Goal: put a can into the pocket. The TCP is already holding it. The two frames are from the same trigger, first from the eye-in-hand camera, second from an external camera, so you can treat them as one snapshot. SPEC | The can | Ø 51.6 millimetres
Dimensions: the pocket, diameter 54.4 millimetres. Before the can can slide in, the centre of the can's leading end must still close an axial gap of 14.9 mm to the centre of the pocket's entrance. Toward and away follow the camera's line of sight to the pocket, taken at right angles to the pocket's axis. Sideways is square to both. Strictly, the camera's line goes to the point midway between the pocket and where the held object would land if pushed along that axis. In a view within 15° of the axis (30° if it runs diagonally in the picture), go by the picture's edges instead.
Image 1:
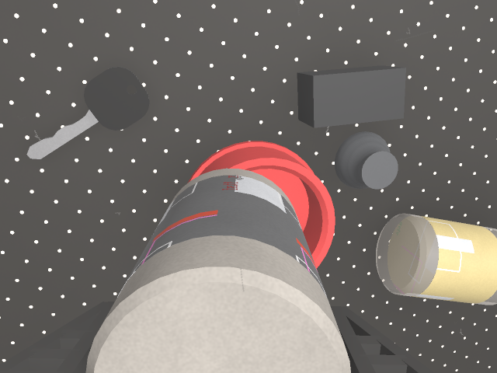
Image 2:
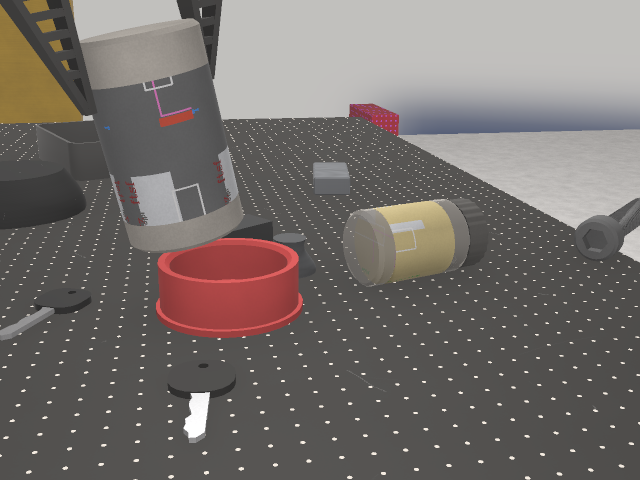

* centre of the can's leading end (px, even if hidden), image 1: (231, 232)
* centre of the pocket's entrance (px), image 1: (264, 231)
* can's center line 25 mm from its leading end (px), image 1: (229, 259)
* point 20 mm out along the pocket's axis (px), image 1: (276, 251)
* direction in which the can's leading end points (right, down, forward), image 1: [-0.01, -0.25, 0.97]
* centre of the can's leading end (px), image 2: (188, 230)
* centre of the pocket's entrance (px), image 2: (228, 258)
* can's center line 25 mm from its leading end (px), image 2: (174, 178)
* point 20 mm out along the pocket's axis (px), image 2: (227, 216)
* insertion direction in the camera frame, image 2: [-0.01, 0.96, 0.29]
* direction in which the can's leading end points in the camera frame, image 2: [0.17, 0.91, 0.37]
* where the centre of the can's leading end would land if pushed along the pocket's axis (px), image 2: (189, 262)
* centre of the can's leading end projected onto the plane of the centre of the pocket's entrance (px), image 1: (225, 218)

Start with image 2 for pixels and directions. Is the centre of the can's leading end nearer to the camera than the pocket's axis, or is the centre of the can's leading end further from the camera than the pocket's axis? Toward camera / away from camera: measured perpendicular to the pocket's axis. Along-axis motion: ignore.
nearer

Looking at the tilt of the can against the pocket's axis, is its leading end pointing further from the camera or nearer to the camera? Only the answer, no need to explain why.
further

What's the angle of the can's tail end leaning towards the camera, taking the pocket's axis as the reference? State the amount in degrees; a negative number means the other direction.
+3

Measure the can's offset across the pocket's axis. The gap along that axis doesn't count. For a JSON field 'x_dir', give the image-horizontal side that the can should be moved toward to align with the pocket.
right
